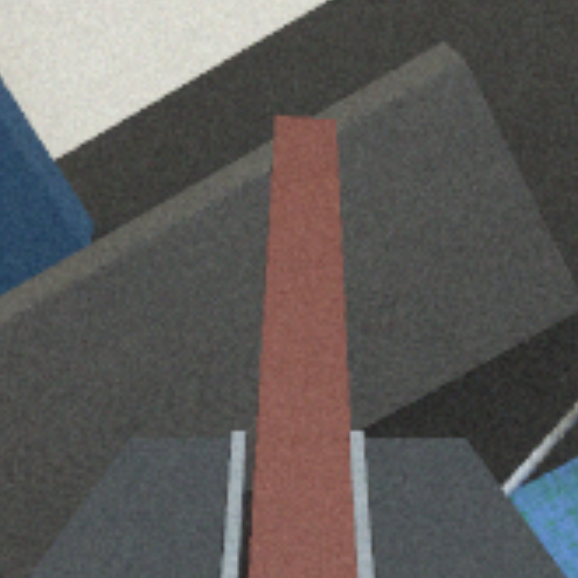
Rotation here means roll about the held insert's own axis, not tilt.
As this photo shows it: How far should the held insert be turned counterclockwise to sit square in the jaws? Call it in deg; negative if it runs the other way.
4

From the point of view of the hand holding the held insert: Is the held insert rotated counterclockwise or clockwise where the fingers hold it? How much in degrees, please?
clockwise, 4 degrees

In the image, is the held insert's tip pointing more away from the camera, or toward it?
away
